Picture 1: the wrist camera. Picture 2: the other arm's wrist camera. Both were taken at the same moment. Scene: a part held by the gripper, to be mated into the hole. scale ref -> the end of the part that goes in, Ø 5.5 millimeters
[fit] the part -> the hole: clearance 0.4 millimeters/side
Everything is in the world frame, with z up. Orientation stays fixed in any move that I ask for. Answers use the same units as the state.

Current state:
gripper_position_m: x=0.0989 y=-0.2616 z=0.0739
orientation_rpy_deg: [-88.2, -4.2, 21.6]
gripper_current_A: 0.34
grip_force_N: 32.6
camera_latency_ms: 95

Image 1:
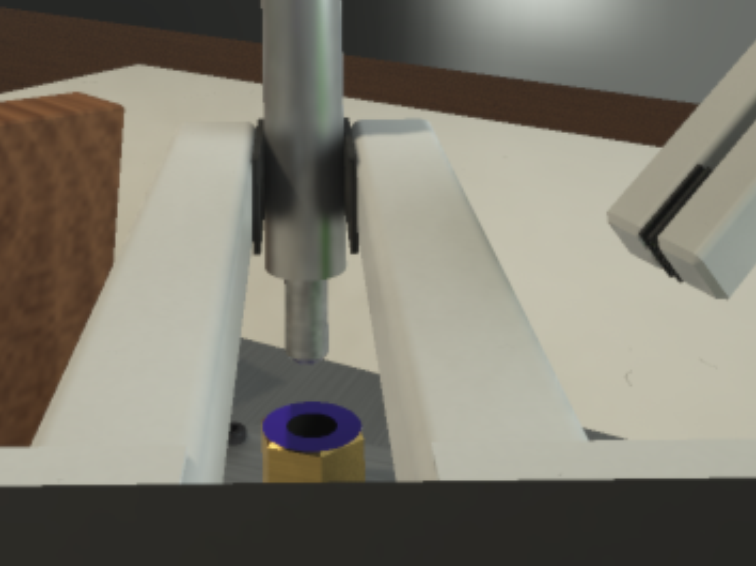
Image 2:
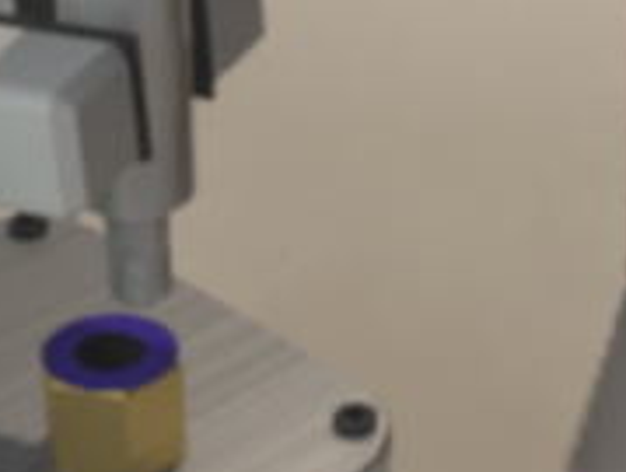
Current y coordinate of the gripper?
-0.2616 m
